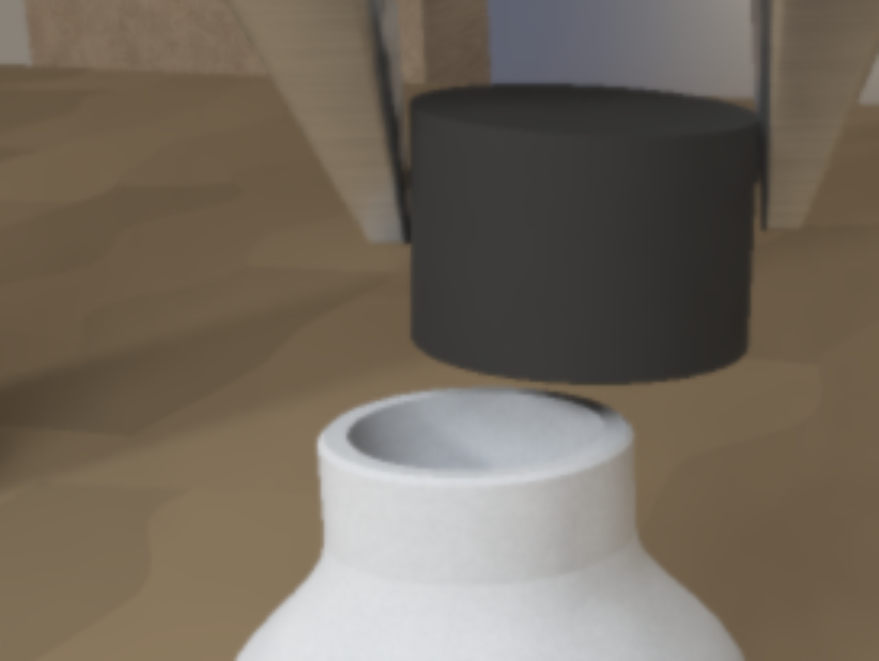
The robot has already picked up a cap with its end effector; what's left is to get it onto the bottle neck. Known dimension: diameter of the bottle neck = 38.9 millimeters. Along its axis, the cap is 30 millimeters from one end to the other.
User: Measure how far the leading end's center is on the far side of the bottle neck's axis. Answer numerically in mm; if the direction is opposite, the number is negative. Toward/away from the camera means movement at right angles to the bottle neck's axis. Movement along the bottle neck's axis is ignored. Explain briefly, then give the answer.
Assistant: Leading end at (581, 340), bottle neck at (477, 429)
Gap along the axis ≈ 7.5 mm
Pushed straight on, it lands at (582, 395)
Its miss has a component of 31.0 px further from the camera
Scale that way ≈ 2.3 px/mm
Offset = 31.0 / 2.3 = 13.5 mm
So: 13.5
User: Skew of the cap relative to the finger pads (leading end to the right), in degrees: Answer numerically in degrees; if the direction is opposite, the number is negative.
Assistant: -4
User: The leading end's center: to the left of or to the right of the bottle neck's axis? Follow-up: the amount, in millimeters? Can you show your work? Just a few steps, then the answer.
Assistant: Leading end at (581, 340), bottle neck at (477, 429)
Gap along the axis ≈ 7.5 mm
Pushed straight on, it lands at (582, 395)
Its miss has a component of 106.9 px to the right
Scale that way ≈ 7.87 px/mm
Offset = 106.9 / 7.87 = 13.6 mm
So: 13.6 mm right
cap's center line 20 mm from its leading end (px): (584, 188)
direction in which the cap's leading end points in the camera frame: [-0.06, 0.94, 0.33]
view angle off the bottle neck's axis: 72°
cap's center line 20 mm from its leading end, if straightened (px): (577, 188)
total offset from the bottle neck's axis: 19.2 mm
